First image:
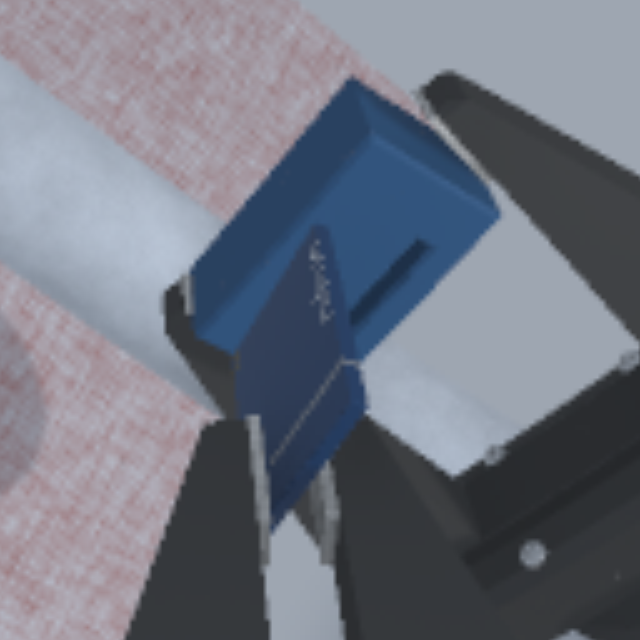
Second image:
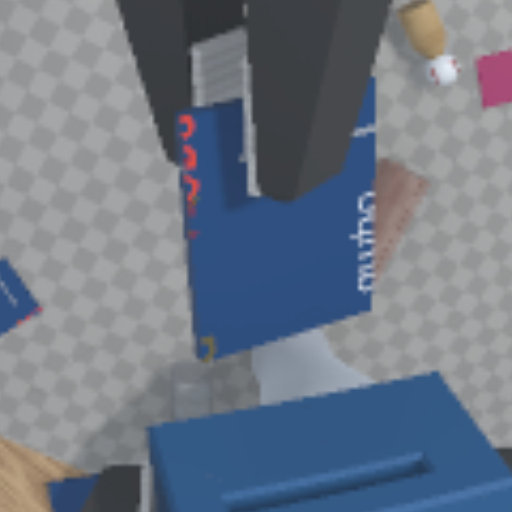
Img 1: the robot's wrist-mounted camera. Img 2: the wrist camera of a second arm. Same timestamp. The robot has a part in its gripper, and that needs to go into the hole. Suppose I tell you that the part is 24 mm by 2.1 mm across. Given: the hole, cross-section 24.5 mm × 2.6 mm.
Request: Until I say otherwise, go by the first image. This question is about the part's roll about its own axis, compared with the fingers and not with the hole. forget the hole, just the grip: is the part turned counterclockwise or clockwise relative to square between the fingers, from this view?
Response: clockwise

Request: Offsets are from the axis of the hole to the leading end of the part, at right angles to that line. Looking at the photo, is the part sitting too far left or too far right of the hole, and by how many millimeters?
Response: Too far left, 11.7 mm

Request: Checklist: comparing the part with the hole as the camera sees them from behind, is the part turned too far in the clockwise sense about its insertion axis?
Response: No

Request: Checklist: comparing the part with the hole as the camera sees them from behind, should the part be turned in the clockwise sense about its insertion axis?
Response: Yes

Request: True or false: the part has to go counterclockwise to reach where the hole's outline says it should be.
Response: False.

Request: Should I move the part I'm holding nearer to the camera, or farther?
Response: I should move it farther.

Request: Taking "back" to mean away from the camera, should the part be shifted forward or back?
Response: back
